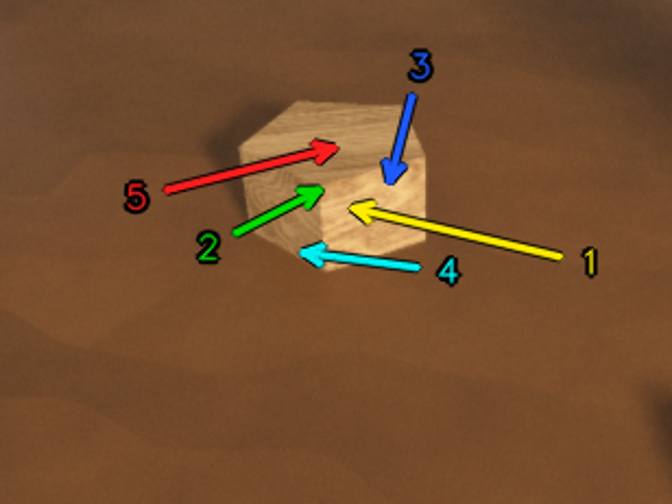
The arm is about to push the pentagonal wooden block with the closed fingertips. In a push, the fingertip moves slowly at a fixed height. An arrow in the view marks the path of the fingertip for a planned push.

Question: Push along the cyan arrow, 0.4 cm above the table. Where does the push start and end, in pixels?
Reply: From (417, 267) to (304, 252)

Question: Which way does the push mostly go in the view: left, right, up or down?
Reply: left

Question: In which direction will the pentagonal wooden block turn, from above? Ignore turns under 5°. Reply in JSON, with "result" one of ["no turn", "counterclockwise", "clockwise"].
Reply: {"result": "clockwise"}
